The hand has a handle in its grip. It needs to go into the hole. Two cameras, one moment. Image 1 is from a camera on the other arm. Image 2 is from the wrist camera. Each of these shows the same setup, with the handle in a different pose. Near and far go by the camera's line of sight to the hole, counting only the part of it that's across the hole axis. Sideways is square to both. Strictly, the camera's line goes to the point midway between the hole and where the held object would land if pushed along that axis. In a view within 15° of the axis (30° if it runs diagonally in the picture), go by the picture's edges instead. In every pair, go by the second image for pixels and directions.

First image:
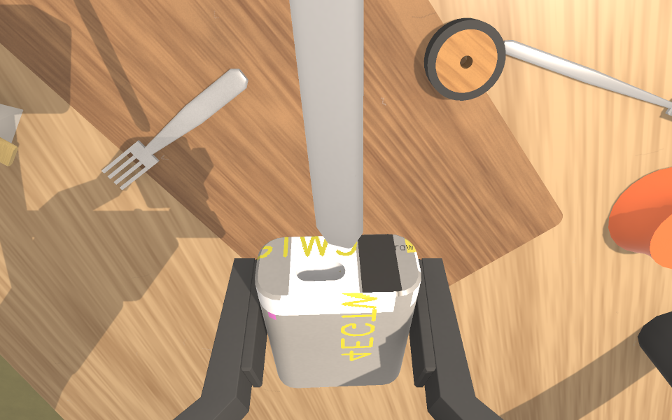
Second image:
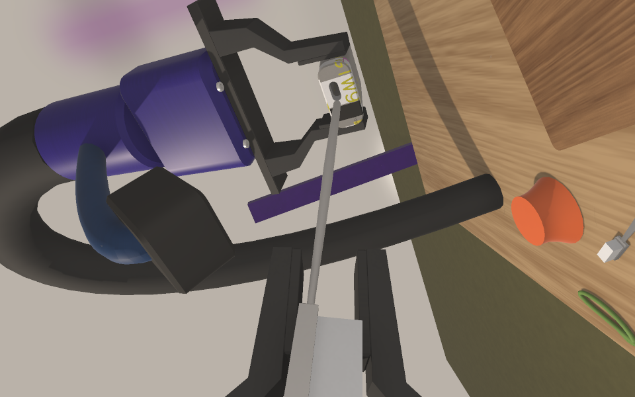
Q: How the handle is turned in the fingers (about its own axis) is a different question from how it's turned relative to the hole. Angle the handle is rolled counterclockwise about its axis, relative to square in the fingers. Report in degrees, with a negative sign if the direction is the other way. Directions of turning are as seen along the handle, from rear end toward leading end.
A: -2
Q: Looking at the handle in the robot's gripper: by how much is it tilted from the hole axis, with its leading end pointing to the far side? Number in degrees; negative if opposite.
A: 2
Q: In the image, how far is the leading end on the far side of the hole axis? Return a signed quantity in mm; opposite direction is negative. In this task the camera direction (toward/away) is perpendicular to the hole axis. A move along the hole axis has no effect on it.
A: 3.6
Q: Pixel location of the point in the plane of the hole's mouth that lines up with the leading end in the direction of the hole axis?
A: (337, 98)
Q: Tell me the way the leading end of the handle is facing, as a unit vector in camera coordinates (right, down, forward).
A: [0.09, -0.57, 0.82]
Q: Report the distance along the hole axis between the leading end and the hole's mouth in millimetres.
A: 8.6 mm

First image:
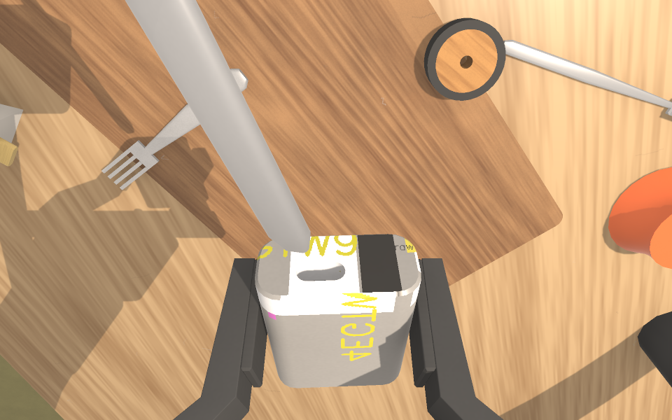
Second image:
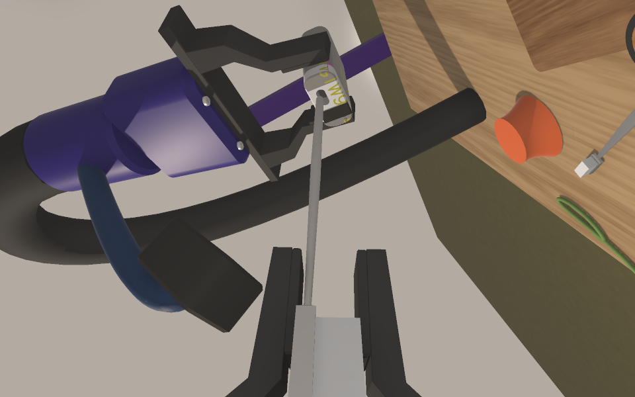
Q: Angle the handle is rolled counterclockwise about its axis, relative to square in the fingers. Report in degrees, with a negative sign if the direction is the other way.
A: 0
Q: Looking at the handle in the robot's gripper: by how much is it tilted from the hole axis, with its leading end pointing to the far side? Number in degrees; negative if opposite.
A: 15
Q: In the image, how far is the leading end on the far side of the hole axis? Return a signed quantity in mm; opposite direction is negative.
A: -3.8
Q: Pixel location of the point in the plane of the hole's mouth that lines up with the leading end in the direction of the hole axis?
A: (318, 91)
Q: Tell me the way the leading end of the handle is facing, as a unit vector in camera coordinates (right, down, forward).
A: [0.02, -0.58, 0.81]
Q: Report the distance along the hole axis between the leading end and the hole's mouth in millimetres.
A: 7.9 mm

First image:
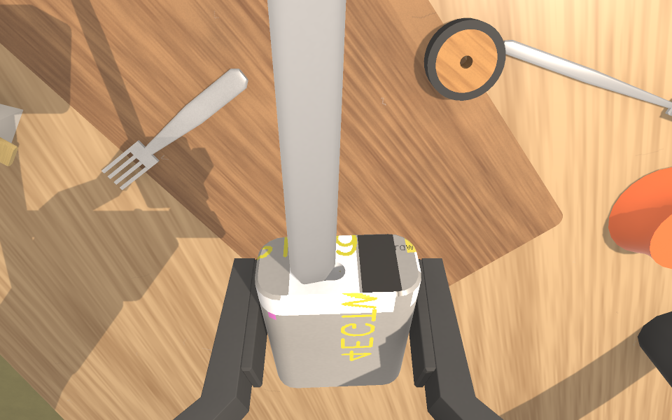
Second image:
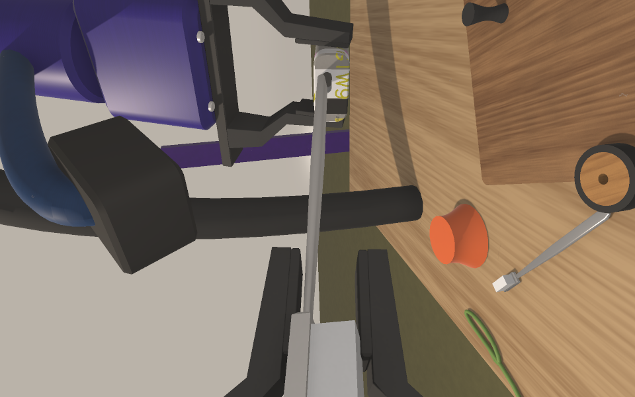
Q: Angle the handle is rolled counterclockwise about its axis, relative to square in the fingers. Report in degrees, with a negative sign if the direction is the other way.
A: 12
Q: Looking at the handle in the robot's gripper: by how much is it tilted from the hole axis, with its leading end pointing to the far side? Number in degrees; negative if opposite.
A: -2
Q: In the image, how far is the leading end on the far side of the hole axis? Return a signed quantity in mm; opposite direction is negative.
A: -1.4
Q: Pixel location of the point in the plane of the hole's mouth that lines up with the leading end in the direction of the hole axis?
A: (322, 79)
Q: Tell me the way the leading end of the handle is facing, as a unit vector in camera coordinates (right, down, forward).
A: [0.03, -0.66, 0.75]
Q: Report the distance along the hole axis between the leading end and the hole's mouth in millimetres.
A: 0.2 mm

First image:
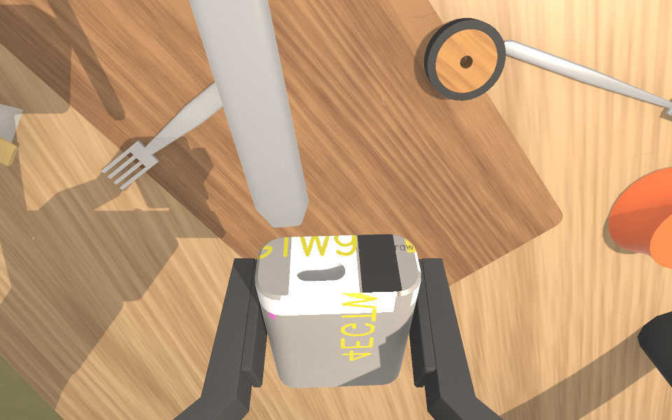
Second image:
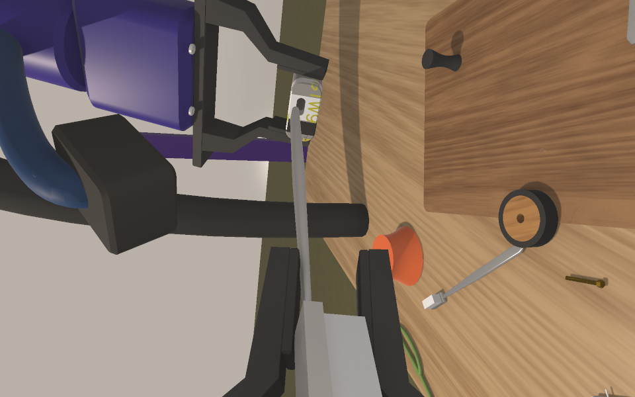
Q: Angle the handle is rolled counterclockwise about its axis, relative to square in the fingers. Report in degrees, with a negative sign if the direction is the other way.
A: -12
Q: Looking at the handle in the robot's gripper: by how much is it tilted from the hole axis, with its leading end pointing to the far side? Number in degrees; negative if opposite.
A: 6
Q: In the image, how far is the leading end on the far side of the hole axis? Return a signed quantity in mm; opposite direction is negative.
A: -5.0
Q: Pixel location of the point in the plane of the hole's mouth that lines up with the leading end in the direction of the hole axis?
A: (296, 97)
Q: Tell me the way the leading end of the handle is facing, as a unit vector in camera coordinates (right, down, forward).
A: [-0.08, -0.54, 0.84]
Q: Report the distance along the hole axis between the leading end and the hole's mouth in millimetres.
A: 17.2 mm

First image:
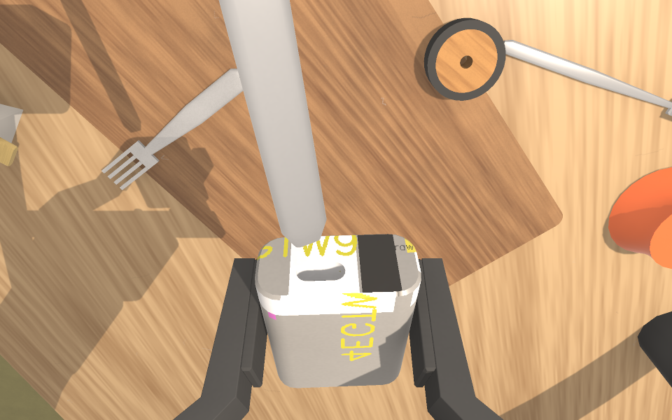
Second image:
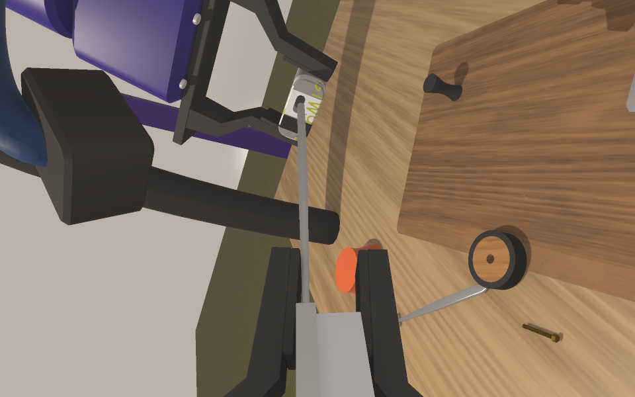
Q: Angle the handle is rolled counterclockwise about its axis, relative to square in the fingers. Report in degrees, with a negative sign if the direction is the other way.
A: 0
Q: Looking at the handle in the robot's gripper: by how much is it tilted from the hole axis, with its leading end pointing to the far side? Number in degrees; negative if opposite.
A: 5
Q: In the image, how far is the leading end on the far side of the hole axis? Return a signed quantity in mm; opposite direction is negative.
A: -2.0
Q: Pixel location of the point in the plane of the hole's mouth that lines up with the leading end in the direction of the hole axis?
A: (302, 101)
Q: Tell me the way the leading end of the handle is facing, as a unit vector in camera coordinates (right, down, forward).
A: [-0.05, -0.56, 0.83]
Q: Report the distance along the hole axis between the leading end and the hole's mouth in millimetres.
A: 7.9 mm

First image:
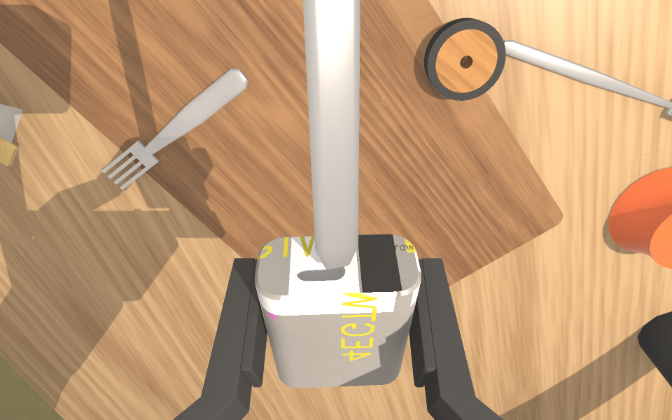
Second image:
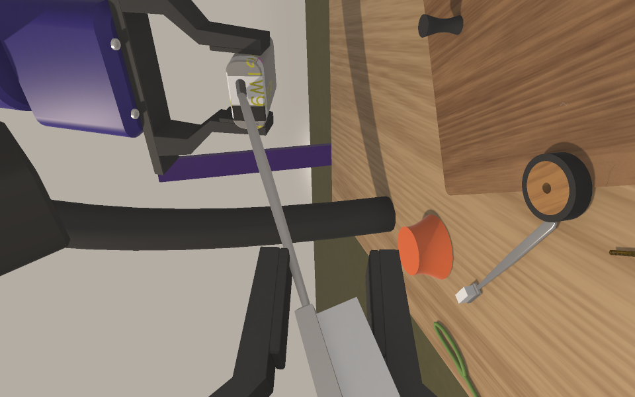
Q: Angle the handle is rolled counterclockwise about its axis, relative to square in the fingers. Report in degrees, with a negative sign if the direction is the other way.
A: 17
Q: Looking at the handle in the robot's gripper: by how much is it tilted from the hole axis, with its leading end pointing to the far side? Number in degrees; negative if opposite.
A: 9
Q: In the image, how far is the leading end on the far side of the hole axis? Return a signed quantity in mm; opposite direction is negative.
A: 2.6
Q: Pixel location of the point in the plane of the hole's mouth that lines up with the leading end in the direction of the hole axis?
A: (243, 96)
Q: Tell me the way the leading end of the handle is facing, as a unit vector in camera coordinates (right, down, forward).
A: [-0.27, -0.59, 0.76]
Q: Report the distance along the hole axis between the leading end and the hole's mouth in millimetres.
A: 1.2 mm
